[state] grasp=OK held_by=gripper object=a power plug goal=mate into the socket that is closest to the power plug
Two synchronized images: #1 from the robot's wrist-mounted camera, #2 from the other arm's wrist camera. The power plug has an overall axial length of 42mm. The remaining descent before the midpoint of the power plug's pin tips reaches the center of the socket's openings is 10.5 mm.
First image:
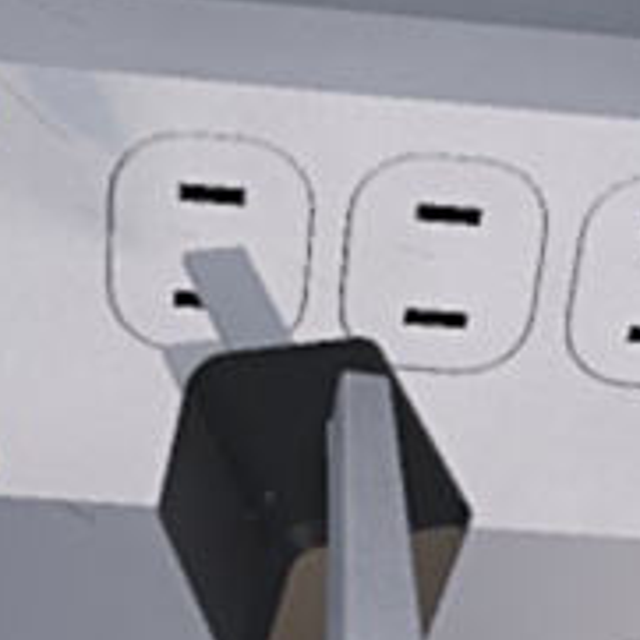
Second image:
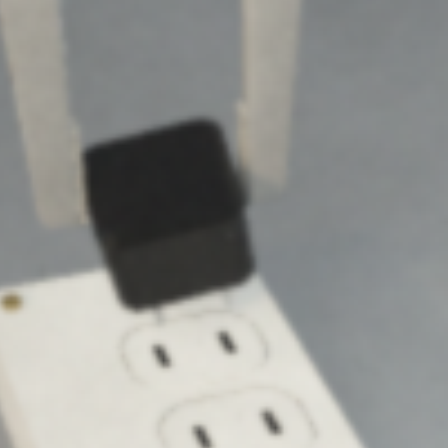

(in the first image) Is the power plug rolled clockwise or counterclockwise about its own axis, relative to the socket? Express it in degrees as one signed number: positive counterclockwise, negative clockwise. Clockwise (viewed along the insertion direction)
-6

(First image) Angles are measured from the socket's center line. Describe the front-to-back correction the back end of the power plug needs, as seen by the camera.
Leaning toward the camera

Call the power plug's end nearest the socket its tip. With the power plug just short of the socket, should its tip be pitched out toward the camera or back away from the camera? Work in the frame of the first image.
Back away from the camera

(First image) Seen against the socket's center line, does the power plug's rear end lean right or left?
right
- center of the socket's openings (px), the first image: [209, 248]
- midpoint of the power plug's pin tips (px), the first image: [200, 298]
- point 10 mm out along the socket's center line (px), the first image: [204, 296]
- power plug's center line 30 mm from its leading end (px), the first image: [309, 514]
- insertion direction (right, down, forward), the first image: [-0.06, -0.59, 0.81]
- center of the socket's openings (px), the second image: [194, 349]
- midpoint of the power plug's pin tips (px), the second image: [191, 302]
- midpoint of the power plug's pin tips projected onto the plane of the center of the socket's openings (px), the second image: [193, 348]
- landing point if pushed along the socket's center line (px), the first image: [206, 248]
